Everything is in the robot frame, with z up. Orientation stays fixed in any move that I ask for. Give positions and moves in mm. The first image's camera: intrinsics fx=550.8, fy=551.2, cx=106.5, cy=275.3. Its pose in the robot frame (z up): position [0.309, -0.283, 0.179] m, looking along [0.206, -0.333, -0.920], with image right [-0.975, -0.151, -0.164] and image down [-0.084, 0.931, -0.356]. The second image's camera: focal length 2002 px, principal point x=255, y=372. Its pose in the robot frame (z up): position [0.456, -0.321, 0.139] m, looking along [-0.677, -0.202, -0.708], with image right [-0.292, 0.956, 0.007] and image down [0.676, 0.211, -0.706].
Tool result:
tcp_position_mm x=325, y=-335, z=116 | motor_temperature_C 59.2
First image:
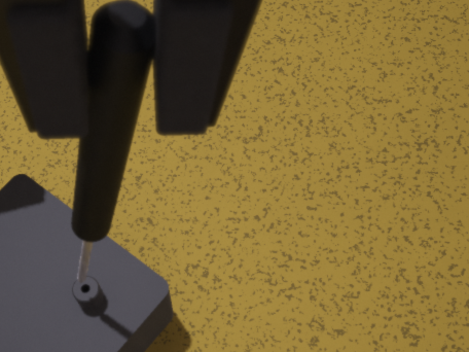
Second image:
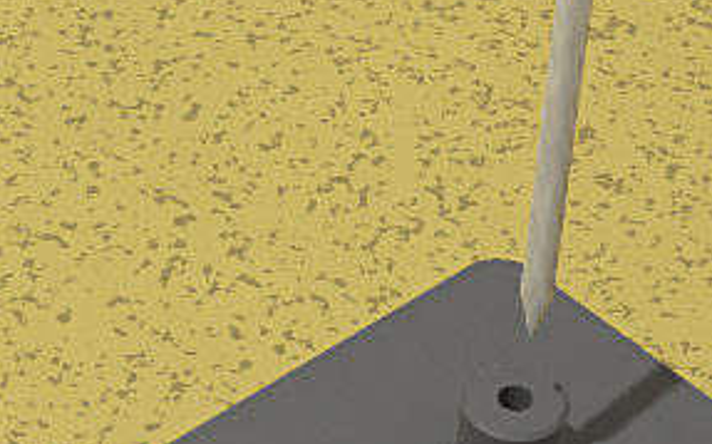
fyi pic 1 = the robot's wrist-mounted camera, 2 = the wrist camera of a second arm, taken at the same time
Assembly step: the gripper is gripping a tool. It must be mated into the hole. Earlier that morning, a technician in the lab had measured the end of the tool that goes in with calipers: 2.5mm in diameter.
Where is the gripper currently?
x=325, y=-335, z=116

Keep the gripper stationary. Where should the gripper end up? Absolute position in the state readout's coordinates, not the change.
x=325, y=-335, z=116
